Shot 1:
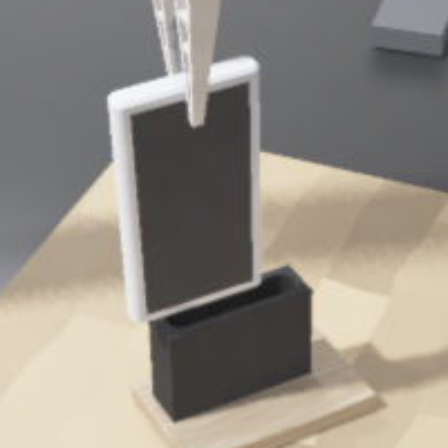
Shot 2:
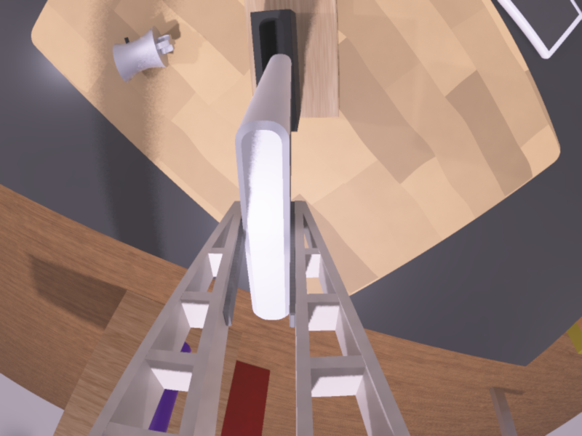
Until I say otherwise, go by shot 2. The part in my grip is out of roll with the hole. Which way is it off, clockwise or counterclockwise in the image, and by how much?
Clockwise, by 3°.

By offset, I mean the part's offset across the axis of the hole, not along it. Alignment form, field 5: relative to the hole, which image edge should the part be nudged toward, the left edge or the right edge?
Left edge

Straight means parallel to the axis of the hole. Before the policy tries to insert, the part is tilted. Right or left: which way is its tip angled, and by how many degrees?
Left, 4 degrees

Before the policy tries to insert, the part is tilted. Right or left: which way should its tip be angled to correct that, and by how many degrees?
Right, 4 degrees

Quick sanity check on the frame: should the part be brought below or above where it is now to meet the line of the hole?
Above

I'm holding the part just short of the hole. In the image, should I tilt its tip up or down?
Down

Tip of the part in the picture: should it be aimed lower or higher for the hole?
lower

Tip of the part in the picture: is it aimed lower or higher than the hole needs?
higher
